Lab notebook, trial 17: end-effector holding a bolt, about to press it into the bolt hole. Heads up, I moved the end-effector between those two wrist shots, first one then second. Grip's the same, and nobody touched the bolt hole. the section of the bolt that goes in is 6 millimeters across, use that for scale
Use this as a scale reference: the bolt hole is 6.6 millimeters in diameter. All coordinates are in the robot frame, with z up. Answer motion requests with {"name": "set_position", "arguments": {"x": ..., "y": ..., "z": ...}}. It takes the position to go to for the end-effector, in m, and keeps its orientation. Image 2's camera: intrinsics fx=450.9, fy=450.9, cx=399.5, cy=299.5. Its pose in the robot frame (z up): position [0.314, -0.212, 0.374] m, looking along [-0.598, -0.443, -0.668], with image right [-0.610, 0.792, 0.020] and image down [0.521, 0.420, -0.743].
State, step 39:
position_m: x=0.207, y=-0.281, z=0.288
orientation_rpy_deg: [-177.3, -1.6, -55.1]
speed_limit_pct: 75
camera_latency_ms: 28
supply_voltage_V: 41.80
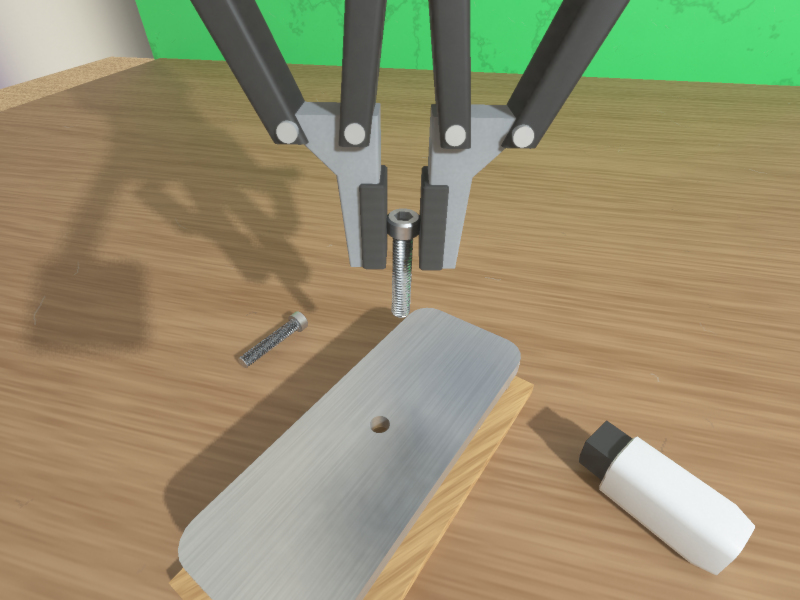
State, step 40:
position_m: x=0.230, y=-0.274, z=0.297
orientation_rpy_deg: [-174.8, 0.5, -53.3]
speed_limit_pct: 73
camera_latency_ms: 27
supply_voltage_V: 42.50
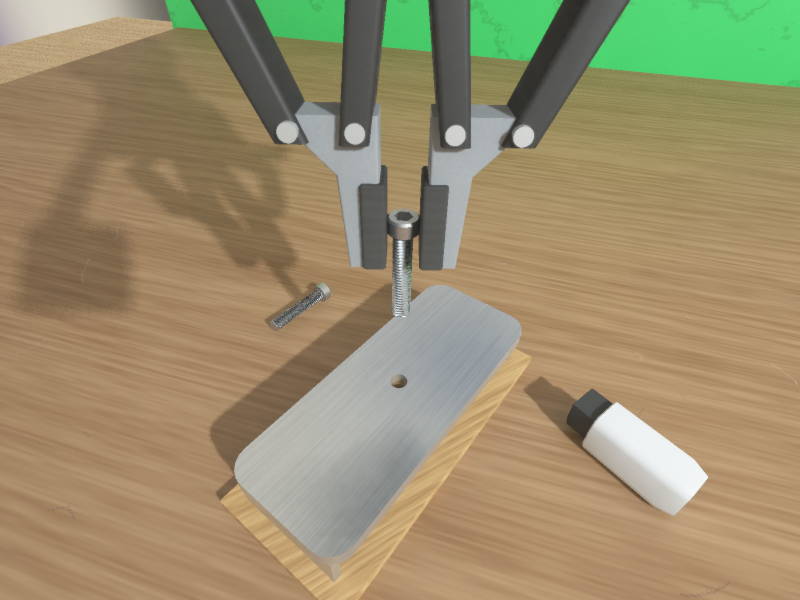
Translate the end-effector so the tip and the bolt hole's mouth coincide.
{"name": "set_position", "arguments": {"x": 0.230, "y": -0.274, "z": 0.261}}
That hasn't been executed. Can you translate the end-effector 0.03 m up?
{"name": "set_position", "arguments": {"x": 0.230, "y": -0.274, "z": 0.327}}
